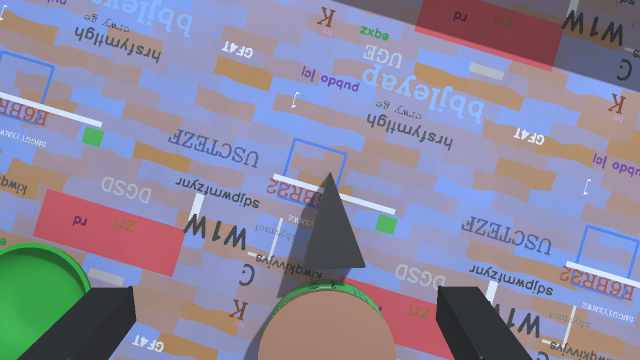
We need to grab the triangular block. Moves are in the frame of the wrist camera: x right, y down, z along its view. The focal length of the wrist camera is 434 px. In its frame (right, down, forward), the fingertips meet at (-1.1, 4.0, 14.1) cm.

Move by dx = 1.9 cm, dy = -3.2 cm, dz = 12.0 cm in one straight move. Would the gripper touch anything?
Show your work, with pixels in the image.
Path of the gripper's tip: (286, 303) to (333, 193)
Height above the table: 16.0 cm to 4.1 cm
Nothing is in the way.
Answer: No

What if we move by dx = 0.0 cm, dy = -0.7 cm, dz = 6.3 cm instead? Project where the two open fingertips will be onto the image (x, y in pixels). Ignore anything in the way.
(191, 250) and (400, 250)
